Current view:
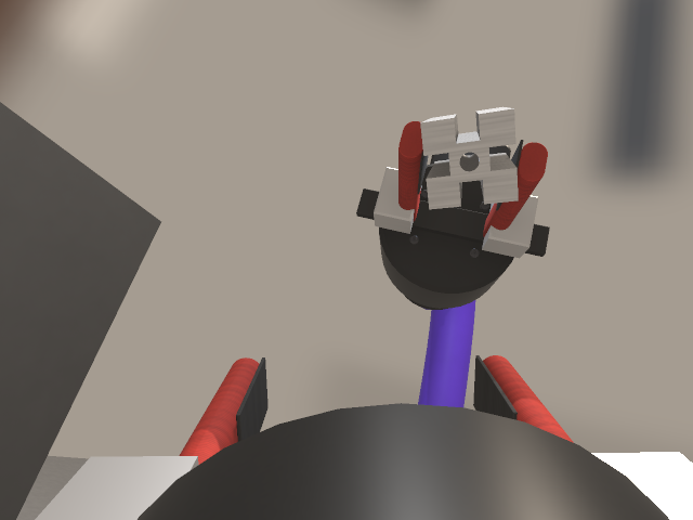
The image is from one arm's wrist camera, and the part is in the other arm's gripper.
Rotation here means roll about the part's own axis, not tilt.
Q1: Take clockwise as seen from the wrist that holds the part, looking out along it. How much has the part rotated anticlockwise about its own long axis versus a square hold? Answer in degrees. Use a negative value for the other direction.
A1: -18.1
